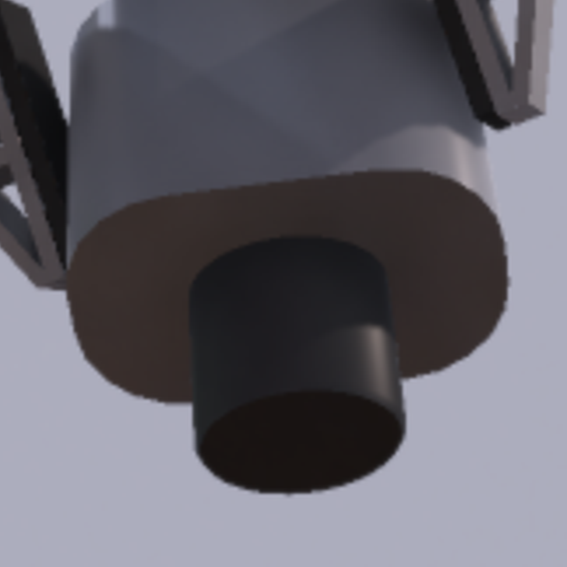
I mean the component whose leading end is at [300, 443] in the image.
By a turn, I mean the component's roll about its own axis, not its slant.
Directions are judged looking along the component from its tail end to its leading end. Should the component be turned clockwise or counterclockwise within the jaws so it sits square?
clockwise
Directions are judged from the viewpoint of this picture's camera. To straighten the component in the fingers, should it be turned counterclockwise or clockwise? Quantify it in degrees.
counterclockwise, 17°
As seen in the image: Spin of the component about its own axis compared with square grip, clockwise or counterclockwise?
clockwise
